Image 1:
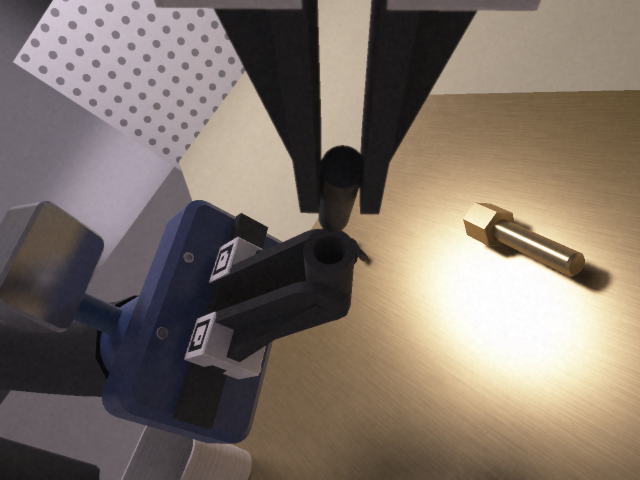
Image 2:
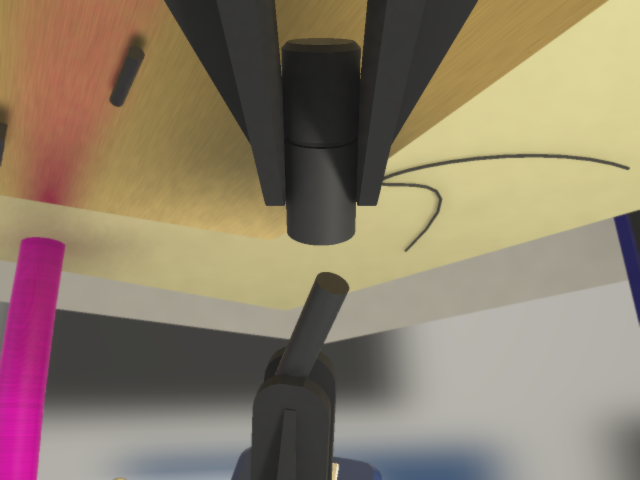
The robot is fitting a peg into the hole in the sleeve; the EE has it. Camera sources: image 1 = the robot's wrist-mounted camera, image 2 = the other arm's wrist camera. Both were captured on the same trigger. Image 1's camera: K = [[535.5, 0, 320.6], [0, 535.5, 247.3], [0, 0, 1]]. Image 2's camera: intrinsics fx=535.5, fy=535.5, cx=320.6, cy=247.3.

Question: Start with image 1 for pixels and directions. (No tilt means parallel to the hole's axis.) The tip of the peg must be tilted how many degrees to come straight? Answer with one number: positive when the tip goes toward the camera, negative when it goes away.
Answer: +20.1°
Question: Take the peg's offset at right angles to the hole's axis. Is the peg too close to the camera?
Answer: No.
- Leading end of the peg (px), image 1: (333, 217)
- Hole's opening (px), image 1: (329, 249)
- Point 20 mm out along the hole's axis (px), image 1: (328, 214)
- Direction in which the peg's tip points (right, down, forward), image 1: [-0.01, 0.15, 0.99]
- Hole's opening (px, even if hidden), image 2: (321, 230)
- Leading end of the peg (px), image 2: (332, 283)
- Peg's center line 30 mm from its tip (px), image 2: (294, 368)
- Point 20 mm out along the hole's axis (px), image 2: (321, 305)
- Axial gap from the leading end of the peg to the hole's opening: 0.014 m
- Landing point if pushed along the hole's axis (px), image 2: (333, 229)
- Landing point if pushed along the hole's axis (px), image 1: (333, 242)
